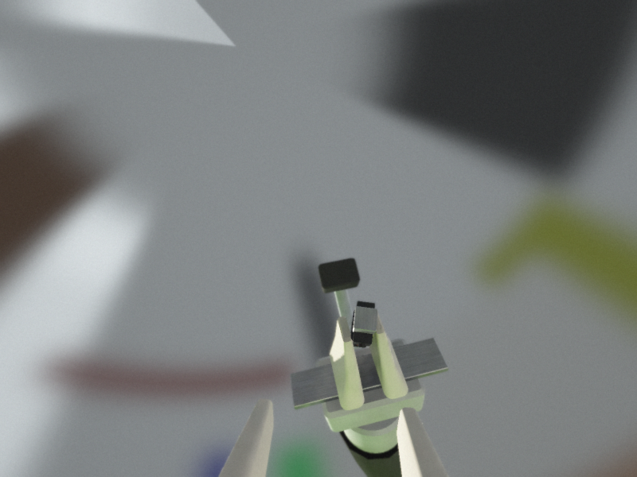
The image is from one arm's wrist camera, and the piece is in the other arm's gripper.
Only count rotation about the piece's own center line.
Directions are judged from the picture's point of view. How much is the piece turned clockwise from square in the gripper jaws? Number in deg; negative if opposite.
21.4
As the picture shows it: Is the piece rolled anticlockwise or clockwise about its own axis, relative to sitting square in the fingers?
clockwise
